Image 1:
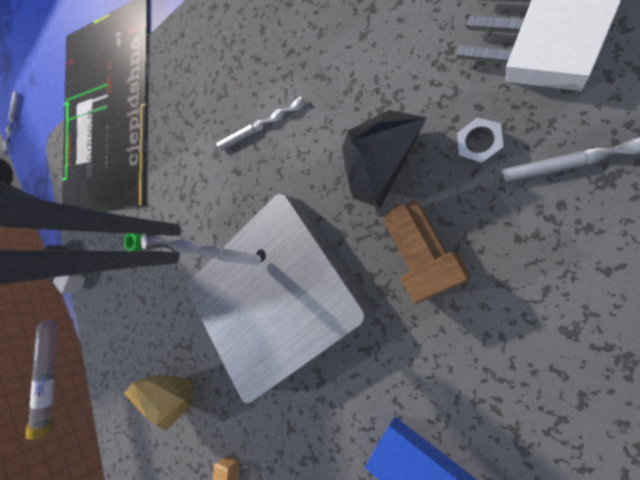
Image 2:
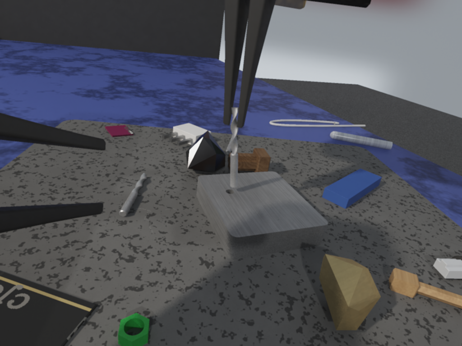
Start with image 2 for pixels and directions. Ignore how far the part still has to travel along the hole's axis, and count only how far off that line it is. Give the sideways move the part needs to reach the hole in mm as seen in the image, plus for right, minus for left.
-2.5 mm

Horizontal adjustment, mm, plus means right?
-2.5 mm

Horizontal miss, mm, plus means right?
2.5 mm

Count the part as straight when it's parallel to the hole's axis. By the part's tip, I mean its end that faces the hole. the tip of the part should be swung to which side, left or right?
left

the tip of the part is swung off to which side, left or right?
right

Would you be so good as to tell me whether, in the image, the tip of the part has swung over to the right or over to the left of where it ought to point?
It has swung 7° over to the right.
